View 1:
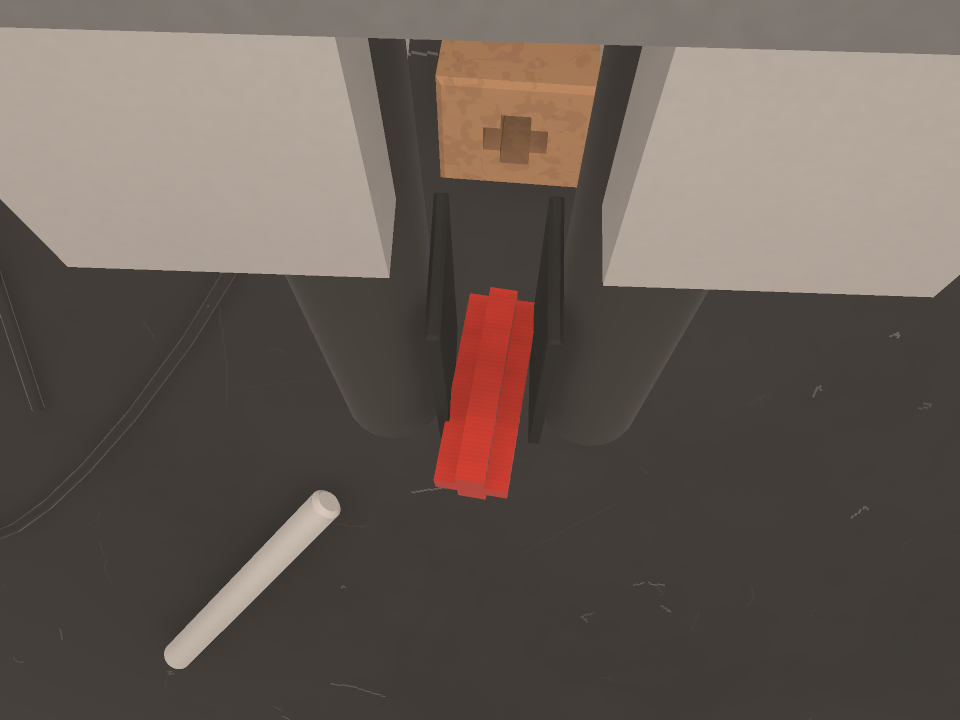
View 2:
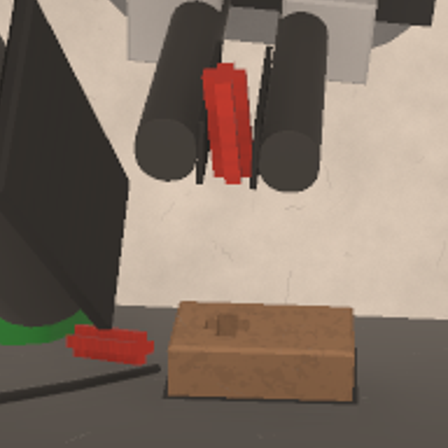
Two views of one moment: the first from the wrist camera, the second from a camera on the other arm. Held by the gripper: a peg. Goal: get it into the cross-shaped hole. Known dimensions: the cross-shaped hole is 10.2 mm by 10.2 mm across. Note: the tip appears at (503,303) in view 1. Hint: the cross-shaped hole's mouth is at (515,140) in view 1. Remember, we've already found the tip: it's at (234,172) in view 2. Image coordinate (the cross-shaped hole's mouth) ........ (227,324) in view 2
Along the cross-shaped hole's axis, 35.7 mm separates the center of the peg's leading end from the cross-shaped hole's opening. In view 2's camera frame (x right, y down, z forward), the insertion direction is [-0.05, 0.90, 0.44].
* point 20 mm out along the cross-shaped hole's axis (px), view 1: (504,238)
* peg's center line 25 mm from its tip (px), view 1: (470,488)
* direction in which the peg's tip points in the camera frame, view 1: [0.17, -0.92, 0.35]
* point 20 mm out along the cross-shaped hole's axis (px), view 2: (227,247)
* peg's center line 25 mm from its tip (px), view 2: (224,73)
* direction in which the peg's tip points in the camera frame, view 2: [0.02, 0.80, 0.59]
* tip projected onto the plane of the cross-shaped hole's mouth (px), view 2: (234,312)
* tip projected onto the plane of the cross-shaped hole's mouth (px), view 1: (523,113)

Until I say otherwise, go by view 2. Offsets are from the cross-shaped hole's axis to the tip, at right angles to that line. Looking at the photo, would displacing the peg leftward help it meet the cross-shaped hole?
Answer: Yes

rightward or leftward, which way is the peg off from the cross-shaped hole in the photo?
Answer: rightward

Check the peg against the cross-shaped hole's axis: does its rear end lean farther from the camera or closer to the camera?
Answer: closer

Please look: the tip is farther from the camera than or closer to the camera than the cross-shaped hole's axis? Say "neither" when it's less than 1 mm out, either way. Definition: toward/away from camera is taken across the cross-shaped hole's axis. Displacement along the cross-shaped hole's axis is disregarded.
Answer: farther

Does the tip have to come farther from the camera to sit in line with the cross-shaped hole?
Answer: no

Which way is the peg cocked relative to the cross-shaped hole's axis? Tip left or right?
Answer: right

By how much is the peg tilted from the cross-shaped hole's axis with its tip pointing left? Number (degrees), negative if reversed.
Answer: -5.1

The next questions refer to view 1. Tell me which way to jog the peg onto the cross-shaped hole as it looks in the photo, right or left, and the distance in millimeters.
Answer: Left, 0.9 millimeters
